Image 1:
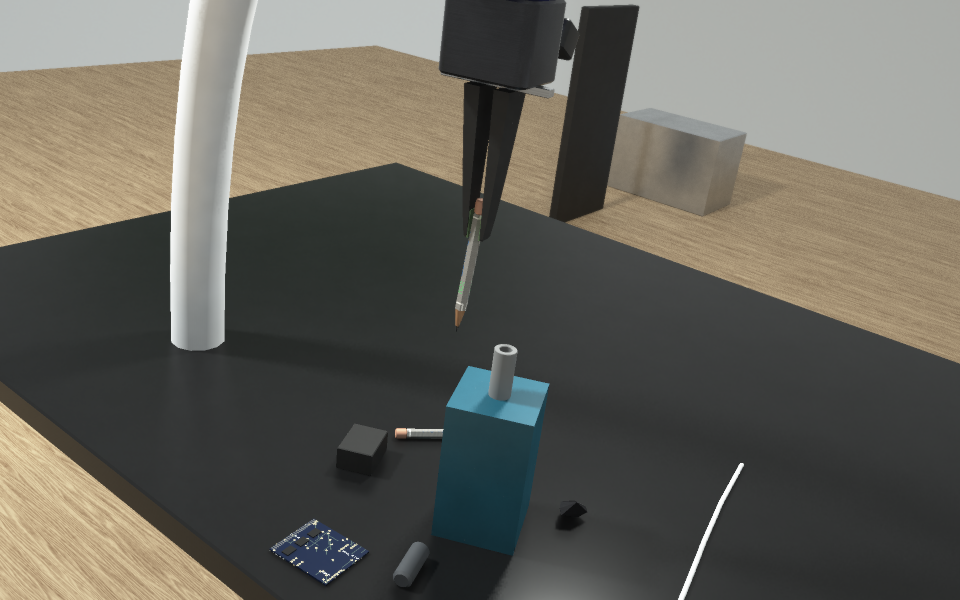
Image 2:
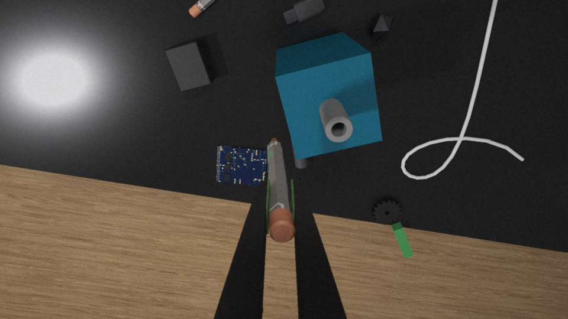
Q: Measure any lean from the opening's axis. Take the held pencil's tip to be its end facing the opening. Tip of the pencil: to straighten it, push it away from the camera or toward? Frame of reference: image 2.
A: Toward

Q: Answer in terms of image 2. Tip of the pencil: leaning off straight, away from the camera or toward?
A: Away

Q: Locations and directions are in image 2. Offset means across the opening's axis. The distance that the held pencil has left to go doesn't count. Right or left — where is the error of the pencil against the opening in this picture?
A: Left

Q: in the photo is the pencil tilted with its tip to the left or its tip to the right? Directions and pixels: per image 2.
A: left

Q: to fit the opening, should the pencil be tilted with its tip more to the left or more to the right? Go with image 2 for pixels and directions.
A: right
